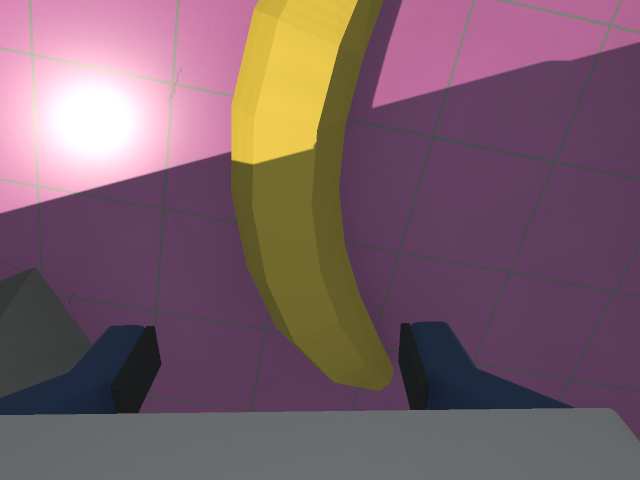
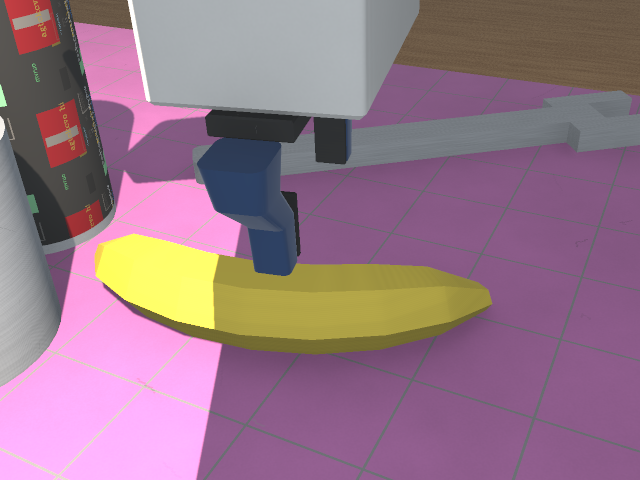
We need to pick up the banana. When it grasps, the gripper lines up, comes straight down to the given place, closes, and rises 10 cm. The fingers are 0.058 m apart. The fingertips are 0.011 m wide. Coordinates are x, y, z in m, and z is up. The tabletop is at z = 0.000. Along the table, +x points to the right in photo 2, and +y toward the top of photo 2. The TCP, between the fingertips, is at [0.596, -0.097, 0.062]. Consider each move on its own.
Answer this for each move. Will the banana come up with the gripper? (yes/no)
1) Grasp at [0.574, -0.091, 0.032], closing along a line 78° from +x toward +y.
no
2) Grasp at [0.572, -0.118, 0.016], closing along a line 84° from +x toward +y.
no
